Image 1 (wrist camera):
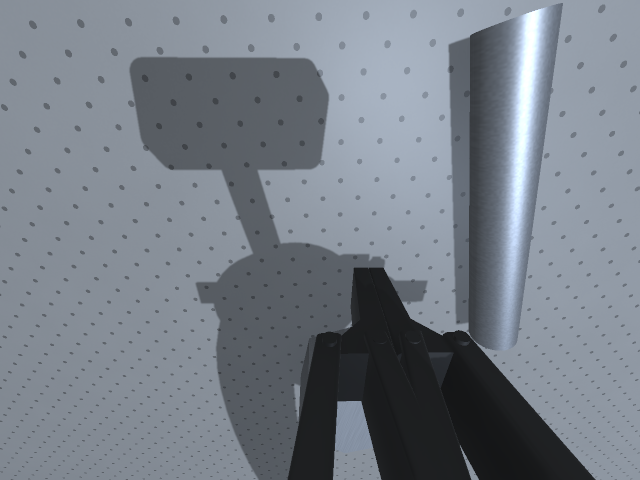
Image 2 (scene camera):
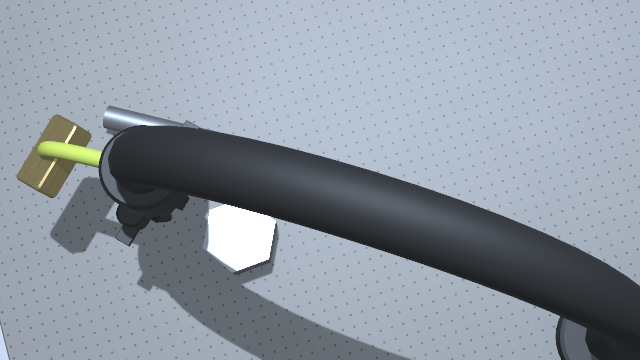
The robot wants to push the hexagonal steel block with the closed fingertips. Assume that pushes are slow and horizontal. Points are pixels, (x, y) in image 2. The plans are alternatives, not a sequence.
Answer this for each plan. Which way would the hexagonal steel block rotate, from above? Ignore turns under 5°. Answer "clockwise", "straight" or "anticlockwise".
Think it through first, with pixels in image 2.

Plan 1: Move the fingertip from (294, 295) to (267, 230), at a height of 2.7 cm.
Center of mass: (240, 236)
Looking along the push, its line passes 2.6 cm right of the center of mass.
Pushing on the right turns it counterclockwise.
Answer: anticlockwise

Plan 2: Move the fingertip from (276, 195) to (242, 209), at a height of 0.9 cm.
Center of mass: (240, 236)
Looking along the push, its line passes 2.4 cm right of the center of mass.
Pushing on the right turns it counterclockwise.
Answer: anticlockwise

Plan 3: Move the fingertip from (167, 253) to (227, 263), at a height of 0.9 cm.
Center of mass: (240, 236)
Looking along the push, its line passes 2.7 cm right of the center of mass.
Pushing on the right turns it counterclockwise.
Answer: anticlockwise

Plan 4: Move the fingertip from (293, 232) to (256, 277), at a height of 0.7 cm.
Center of mass: (240, 236)
Looking along the push, its line passes 3.5 cm left of the center of mass.
Pushing on the left turns it clockwise.
Answer: clockwise

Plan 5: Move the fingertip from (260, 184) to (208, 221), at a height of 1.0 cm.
Center of mass: (240, 236)
Looking along the push, its line passes 3.1 cm right of the center of mass.
Pushing on the right turns it counterclockwise.
Answer: anticlockwise
